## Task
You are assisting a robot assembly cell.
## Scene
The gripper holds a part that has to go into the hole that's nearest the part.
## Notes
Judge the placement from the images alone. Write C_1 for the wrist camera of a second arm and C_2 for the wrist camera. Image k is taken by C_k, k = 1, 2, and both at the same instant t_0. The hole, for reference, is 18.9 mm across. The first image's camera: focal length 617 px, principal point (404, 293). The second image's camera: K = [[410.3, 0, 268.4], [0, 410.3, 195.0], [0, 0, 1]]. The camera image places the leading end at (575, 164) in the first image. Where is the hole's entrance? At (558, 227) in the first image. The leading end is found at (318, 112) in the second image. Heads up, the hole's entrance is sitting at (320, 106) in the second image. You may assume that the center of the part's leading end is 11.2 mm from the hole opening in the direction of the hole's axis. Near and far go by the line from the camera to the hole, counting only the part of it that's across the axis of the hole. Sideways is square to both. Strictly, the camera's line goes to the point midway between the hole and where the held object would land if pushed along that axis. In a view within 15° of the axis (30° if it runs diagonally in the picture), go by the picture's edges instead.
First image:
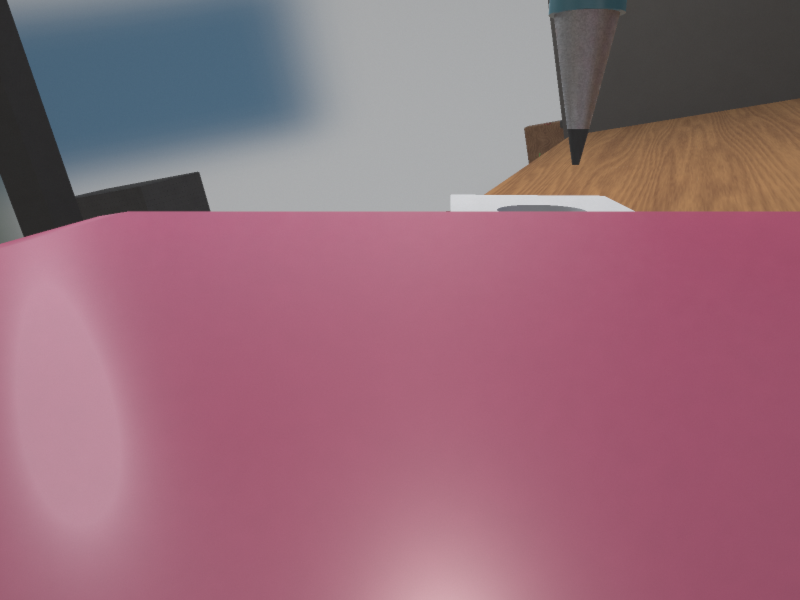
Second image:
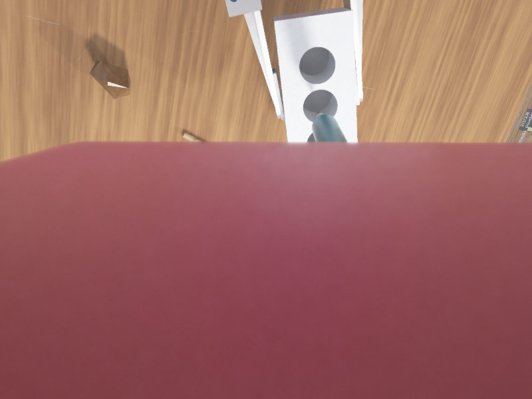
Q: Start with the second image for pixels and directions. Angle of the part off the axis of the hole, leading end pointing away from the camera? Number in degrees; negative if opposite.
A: 0

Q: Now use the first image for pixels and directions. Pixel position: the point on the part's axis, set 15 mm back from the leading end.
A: (582, 73)

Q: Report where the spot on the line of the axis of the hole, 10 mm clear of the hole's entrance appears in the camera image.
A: (562, 171)

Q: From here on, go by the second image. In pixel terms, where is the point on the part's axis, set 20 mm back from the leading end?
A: (323, 124)

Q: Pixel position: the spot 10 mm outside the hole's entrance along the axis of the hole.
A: (322, 111)

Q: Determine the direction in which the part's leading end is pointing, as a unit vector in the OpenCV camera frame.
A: [-0.01, -0.45, 0.89]

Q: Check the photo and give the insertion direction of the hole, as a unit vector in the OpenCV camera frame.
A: [-0.01, -0.45, 0.89]

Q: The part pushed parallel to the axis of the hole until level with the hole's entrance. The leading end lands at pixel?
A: (316, 107)

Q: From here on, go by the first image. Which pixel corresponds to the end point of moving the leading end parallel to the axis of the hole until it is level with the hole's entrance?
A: (570, 228)
